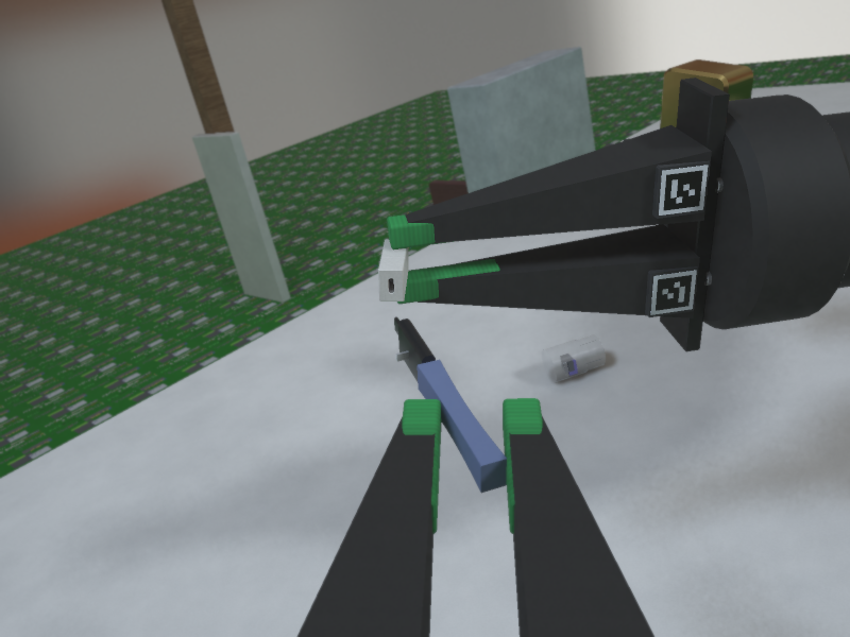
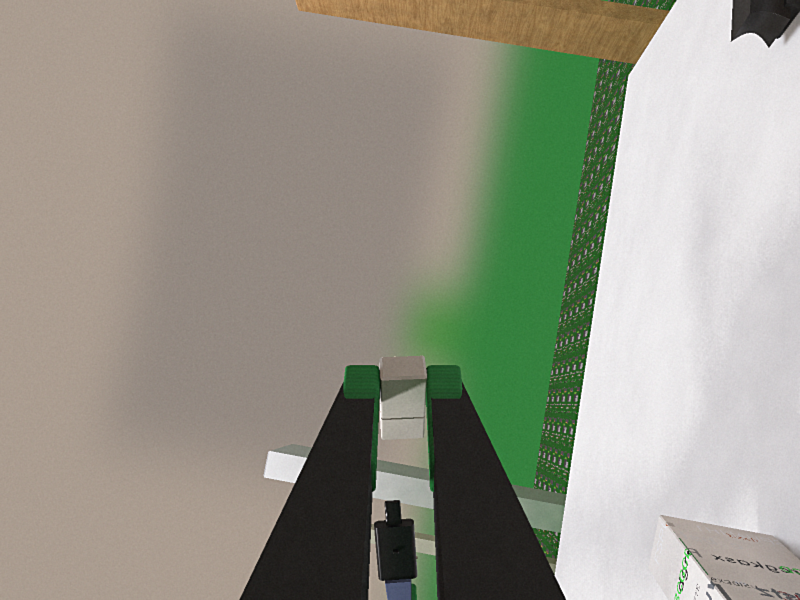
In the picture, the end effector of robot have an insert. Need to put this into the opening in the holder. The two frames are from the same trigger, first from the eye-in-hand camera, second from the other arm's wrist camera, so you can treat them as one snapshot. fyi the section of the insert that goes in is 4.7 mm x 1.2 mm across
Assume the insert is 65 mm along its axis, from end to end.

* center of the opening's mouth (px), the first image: (391, 285)
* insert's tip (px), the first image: (396, 323)
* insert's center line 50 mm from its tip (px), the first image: (466, 432)
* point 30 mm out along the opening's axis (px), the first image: (382, 334)
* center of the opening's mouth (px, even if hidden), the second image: (401, 428)
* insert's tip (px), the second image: (392, 501)
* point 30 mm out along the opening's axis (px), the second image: (400, 493)
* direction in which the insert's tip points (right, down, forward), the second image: [-0.06, -0.95, -0.32]
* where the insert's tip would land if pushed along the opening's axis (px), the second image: (392, 439)
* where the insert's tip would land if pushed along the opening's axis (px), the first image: (403, 278)

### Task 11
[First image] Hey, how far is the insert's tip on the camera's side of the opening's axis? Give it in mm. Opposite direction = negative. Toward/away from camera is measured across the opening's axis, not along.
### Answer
3.3

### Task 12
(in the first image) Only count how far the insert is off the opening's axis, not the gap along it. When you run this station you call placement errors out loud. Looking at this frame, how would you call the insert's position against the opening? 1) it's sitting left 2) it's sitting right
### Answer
2

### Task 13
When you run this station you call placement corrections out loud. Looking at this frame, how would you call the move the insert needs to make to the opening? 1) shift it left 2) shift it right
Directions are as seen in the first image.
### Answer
1
